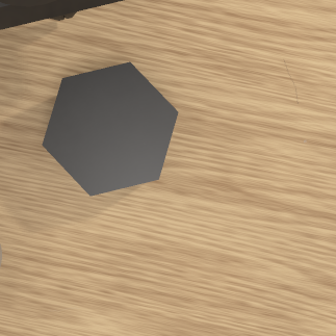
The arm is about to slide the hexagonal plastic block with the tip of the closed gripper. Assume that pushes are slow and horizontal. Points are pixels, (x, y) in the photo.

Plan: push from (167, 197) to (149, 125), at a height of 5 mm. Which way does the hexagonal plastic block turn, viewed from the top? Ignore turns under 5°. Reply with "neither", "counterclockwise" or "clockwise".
counterclockwise
